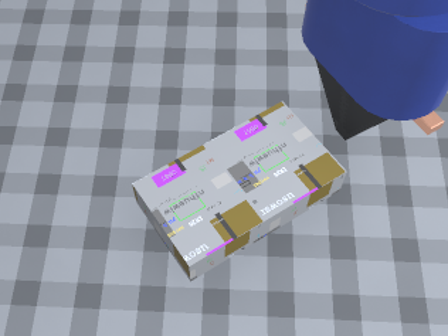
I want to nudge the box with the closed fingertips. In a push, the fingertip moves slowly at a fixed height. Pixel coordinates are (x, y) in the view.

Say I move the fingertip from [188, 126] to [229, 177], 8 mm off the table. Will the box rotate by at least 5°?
No
